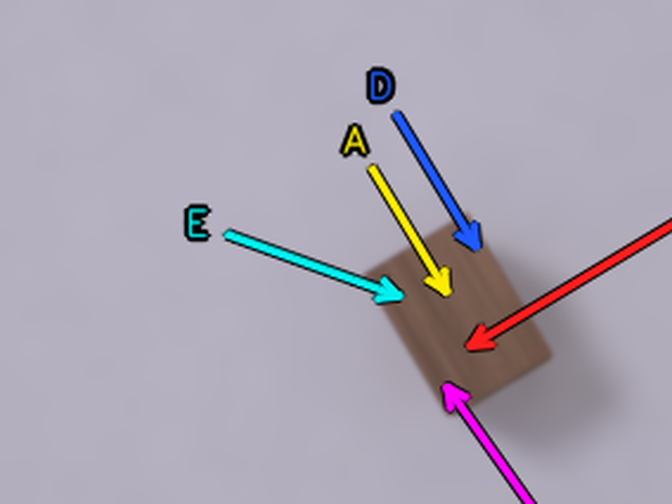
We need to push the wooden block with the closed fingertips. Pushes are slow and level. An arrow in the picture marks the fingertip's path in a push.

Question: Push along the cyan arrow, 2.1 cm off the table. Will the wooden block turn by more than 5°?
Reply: No.
